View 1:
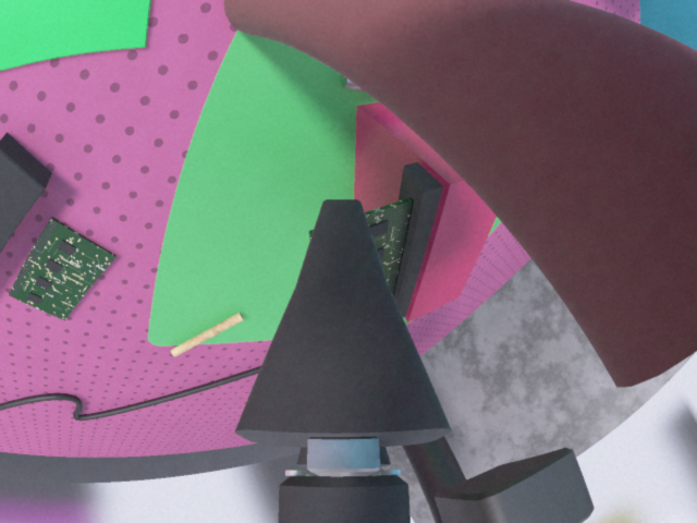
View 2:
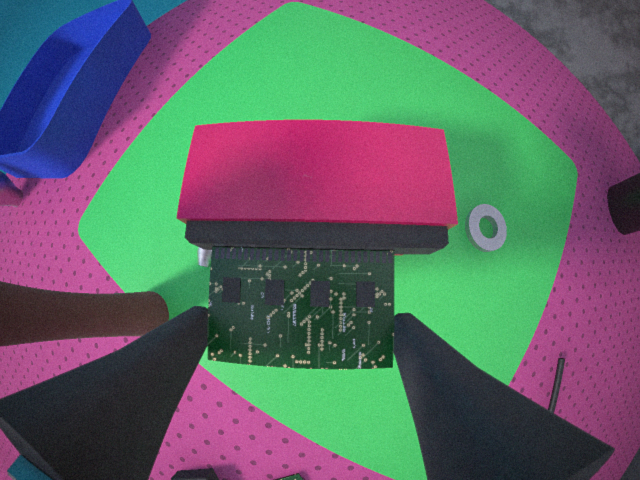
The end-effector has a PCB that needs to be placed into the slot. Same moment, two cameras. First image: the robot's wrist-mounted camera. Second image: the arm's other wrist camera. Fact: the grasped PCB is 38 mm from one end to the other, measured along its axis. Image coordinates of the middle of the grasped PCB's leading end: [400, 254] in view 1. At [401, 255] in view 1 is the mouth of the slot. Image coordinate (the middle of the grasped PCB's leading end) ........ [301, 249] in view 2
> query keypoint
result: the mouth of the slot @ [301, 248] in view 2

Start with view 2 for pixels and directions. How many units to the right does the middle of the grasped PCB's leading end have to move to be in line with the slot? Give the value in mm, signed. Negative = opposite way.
0.2
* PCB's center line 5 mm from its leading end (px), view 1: [390, 258]
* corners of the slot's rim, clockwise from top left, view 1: [410, 198], [413, 201], [393, 296], [391, 293]
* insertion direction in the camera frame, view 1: [0.89, -0.34, 0.29]
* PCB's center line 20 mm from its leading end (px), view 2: [299, 312]
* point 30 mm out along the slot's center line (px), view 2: [299, 343]
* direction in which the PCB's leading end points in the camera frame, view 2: [0.02, -0.98, 0.21]
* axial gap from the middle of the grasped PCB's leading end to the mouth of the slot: 0.2 mm
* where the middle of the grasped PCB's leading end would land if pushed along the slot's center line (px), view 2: [301, 248]
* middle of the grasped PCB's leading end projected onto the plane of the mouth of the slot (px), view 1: [401, 254]
